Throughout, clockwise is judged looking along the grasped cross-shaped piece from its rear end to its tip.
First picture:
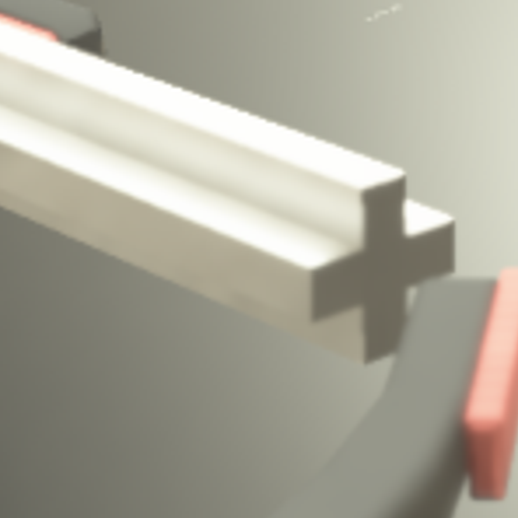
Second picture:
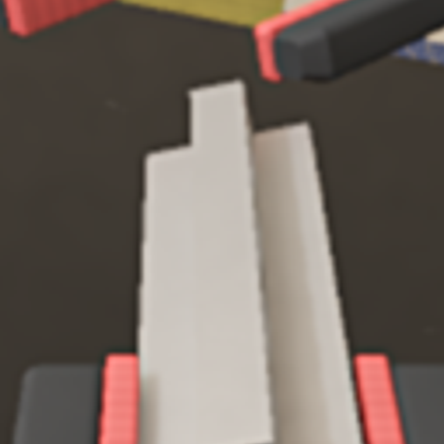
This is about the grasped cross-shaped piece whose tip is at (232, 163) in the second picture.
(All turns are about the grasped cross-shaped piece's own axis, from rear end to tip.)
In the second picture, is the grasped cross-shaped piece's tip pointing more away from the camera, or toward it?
Away
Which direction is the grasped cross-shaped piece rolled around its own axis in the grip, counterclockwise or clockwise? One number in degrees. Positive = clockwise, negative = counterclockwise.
-12
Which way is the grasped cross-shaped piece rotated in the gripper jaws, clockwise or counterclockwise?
Counterclockwise
